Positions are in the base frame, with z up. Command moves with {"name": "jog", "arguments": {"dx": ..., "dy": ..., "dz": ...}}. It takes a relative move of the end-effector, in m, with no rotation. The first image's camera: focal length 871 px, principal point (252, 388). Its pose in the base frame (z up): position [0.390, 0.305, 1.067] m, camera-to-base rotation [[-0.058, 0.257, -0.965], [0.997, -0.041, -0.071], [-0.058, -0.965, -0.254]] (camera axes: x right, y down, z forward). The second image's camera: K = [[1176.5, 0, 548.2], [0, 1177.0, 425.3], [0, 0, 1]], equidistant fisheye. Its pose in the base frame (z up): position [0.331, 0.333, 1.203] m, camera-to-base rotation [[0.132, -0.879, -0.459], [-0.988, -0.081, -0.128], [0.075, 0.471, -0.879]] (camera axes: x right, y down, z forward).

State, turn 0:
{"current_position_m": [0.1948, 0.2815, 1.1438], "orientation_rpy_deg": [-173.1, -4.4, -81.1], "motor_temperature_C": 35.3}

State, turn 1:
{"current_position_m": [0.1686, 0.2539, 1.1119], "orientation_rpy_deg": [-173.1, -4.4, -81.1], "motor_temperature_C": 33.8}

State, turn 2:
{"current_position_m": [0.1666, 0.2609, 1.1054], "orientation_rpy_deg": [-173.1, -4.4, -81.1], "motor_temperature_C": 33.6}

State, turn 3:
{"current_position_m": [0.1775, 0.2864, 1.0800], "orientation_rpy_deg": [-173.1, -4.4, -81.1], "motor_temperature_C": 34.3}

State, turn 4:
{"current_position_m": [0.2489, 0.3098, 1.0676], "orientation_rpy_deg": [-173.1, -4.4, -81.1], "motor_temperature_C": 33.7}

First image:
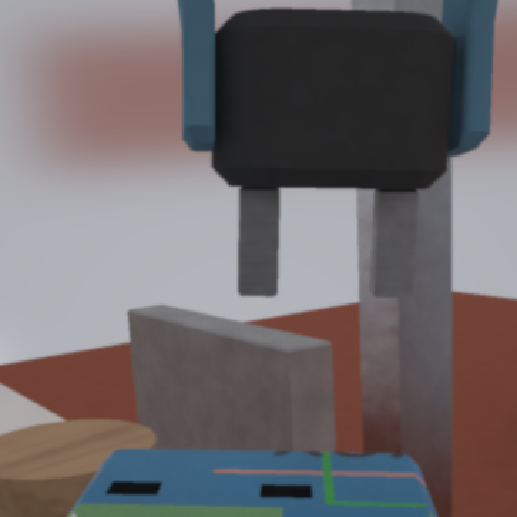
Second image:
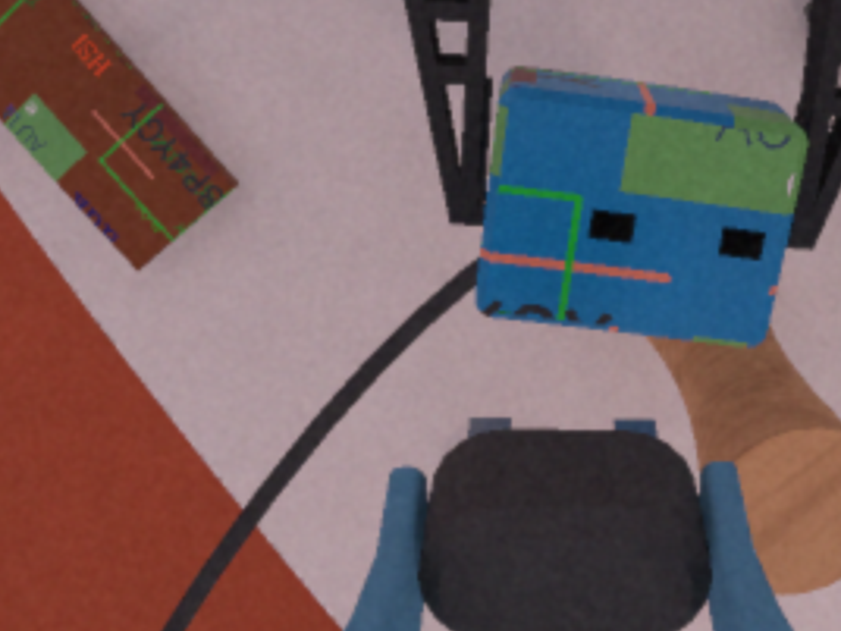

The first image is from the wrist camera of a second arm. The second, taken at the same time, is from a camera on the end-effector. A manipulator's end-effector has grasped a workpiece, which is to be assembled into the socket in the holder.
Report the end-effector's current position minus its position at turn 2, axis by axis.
[0.0823, 0.0489, -0.0378]

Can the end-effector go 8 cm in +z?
{"name": "jog", "arguments": {"dx": 0.0000, "dy": 0.0000, "dz": 0.0800}}

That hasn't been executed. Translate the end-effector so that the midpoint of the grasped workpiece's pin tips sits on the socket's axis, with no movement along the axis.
{"name": "jog", "arguments": {"dx": 0.0255, "dy": -0.0165, "dz": 0.0010}}
